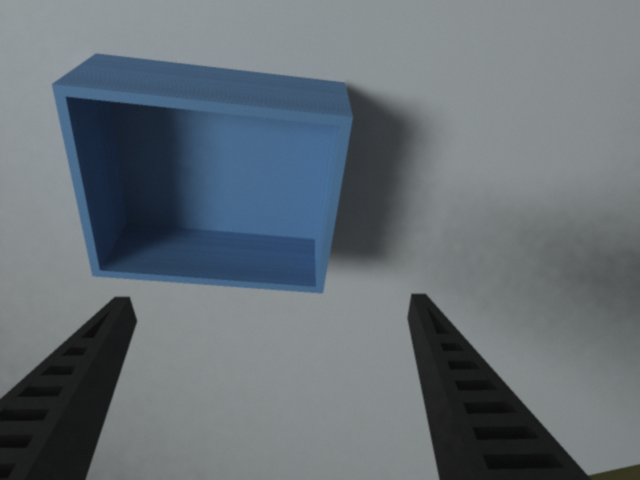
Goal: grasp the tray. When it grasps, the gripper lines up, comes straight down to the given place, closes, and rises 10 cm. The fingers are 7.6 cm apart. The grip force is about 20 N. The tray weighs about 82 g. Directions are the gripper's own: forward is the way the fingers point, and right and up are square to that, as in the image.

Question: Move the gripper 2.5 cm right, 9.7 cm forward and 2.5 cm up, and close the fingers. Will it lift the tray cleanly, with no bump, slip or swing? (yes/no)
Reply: no
